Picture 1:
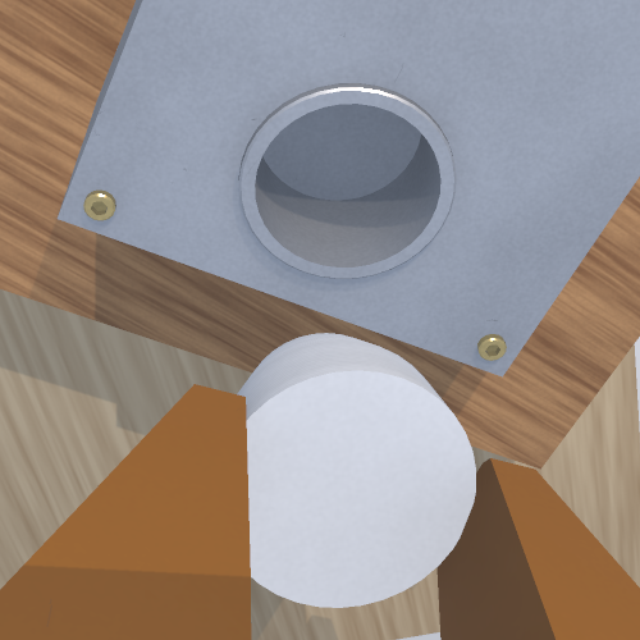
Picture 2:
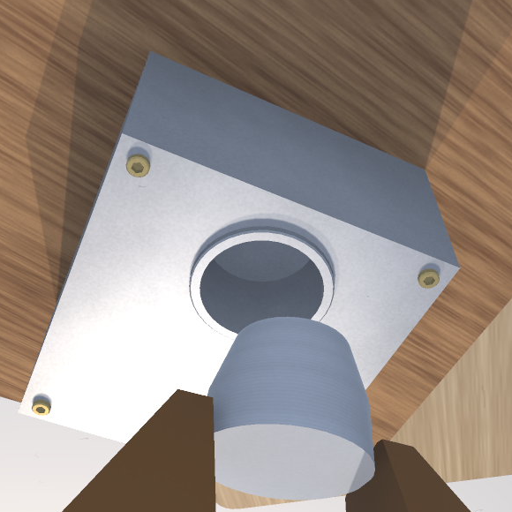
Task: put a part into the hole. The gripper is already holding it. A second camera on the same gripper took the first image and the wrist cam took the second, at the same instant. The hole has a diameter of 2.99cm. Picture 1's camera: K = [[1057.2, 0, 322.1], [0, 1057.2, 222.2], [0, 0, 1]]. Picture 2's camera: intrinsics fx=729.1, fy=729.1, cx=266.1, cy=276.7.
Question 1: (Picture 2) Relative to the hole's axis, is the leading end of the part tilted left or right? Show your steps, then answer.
Leading end at [292, 349]
20 mm back along its center line: [284, 448]
If it were straight, that would be at [295, 431]
The difference has a component of 11.3 px left
At about 5.87 px/mm, that's 11.3 / 5.87 = 1.9 mm
Its back end leans asin(1.9 / 20) = 5° that way, so its leading end points right
So: right

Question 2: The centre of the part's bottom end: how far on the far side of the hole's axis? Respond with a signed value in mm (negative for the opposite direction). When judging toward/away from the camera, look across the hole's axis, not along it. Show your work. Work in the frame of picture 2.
Picture 2: leading end at [292, 349], hole at [261, 291]
Picture 1: leading end at [321, 407], hole at [348, 189]
Let g be the gap along the axis, d the offset away from picture 2's camera, and s the offset to the right in picture 2
s ≈ 6.2 mm
In picture 2 it looks 11.0 mm out along the axis: 0.62 g + 0.78 d - 0.02 s = 11.0
In picture 1 it looks 29.3 mm out along the axis: 0.48 g - 0.87 d - 0.1 s = 29.3
Solving: g = 36.1 mm, d = -14.5 mm
So: -14.5

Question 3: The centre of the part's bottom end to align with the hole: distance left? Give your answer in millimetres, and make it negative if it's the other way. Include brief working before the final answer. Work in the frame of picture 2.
Leading end at [292, 349], hole at [261, 291]
Gap along the axis ≈ 36.0 mm
Pushed straight in, it lands at [287, 241]
Its miss has a component of 26.4 px right
Scale that way ≈ 4.26 px/mm
Offset = 26.4 / 4.26 = 6.2 mm
So: 6.2

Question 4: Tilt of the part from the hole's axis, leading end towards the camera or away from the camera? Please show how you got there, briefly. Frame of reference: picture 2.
Leading end at [292, 349]
20 mm back along its center line: [284, 448]
If it were straight, that would be at [295, 431]
The difference has a component of 19.7 px away from the camera
At about 3.87 px/mm, that's 19.7 / 3.87 = 5.1 mm
Its back end leans asin(5.1 / 20) = 15° that way, so its leading end points towards the camera
So: towards
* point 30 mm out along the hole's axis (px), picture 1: [362, 294]
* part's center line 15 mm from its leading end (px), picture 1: [337, 459]
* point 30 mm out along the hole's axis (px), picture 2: [261, 381]
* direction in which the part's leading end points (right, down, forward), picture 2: [0.09, -0.79, 0.61]
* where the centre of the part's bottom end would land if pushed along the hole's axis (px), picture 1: [311, 266]

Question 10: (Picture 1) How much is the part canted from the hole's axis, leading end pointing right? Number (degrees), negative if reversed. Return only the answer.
-7

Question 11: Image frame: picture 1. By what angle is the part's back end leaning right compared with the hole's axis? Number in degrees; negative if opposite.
7
